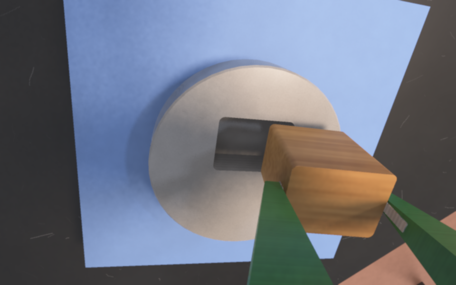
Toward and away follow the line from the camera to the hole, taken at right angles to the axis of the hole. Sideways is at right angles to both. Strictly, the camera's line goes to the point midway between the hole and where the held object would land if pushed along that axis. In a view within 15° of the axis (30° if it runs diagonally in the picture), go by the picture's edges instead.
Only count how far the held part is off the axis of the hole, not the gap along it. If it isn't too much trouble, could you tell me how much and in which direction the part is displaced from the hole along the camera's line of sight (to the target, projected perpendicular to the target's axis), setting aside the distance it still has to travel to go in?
19 mm away from the camera
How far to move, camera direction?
19 mm toward the camera.
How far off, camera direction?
19 mm too far from the camera.
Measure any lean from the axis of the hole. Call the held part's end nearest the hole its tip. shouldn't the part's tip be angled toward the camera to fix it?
yes
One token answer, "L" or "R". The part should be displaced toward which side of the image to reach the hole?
L
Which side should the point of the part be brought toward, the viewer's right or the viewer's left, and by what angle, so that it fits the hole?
The viewer's left, 6°
